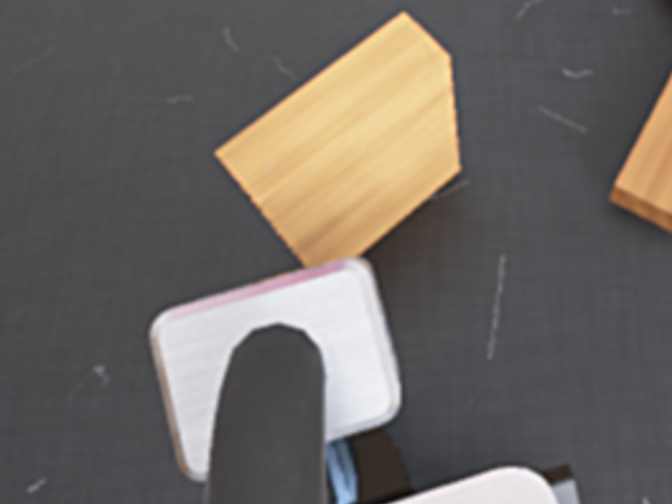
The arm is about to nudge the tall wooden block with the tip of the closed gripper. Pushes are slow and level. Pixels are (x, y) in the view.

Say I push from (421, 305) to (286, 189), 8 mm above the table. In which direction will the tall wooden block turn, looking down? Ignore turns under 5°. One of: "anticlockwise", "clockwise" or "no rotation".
clockwise
